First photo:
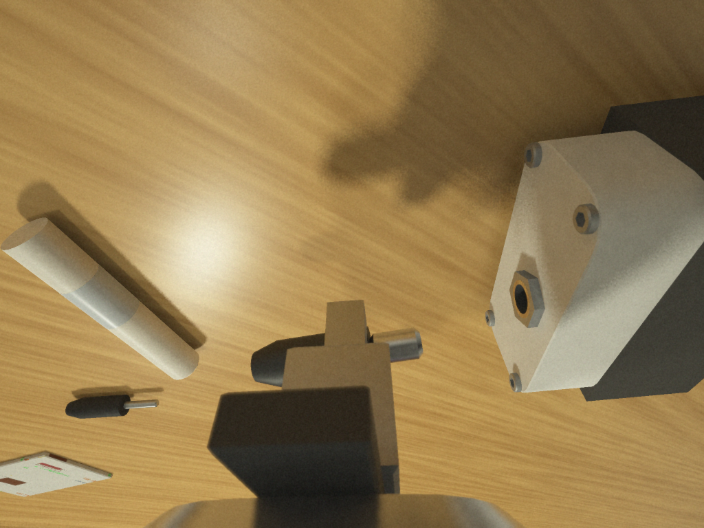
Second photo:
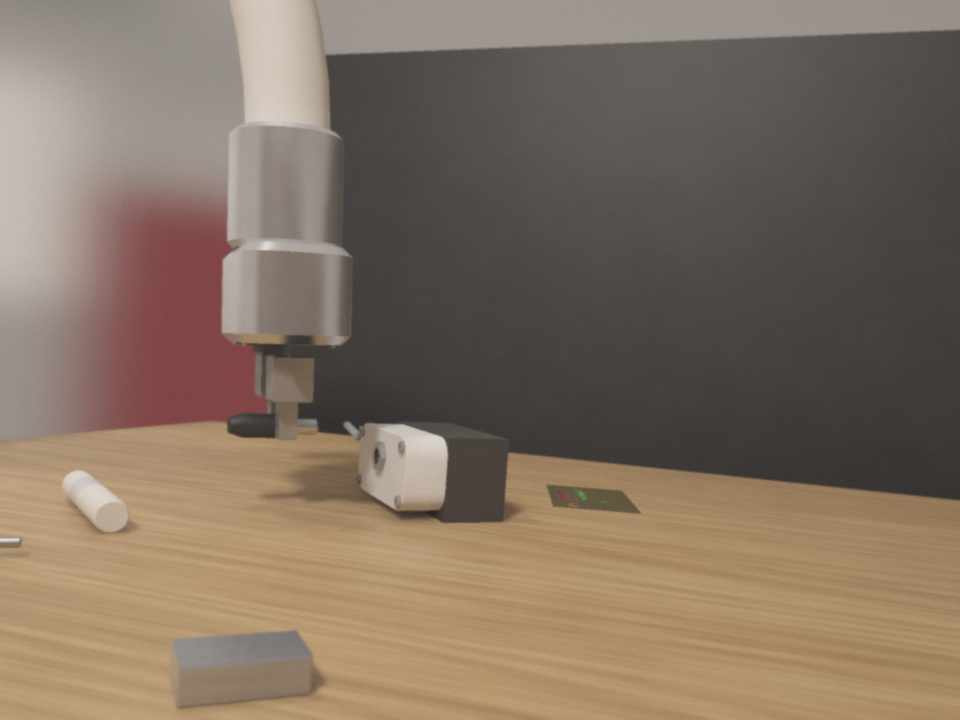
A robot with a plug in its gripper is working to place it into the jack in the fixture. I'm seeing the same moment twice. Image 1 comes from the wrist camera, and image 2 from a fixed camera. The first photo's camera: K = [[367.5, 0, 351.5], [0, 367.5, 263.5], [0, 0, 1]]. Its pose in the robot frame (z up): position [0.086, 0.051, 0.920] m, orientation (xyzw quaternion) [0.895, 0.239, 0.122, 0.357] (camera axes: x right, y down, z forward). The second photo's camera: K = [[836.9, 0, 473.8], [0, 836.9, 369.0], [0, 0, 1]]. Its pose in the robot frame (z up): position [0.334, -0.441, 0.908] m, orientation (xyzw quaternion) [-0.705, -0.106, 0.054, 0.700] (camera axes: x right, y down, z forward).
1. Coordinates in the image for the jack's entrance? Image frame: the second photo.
(376, 456)
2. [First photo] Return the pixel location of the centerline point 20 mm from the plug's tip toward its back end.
(350, 352)
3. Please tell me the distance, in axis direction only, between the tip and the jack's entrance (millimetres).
33.8
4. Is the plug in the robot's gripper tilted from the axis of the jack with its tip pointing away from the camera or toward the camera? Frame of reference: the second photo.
Away
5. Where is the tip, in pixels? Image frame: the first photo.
(421, 342)
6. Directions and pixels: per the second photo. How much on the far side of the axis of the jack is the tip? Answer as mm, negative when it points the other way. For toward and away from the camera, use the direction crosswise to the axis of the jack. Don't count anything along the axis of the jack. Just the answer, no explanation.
2.6
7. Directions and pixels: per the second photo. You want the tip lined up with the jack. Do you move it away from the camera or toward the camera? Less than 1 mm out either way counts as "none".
Toward
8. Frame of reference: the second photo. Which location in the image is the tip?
(316, 427)
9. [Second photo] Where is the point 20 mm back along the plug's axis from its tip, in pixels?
(281, 426)
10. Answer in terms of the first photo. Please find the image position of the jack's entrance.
(520, 299)
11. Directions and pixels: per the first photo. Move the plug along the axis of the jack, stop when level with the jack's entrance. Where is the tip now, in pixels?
(544, 330)
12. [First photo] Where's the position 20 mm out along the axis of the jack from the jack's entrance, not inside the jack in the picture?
(456, 305)
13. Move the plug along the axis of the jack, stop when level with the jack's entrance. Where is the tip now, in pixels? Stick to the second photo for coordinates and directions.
(375, 429)
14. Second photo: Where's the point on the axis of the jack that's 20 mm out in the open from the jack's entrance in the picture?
(341, 455)
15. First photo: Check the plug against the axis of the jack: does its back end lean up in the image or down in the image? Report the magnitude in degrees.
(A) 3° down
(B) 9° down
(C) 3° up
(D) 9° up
A
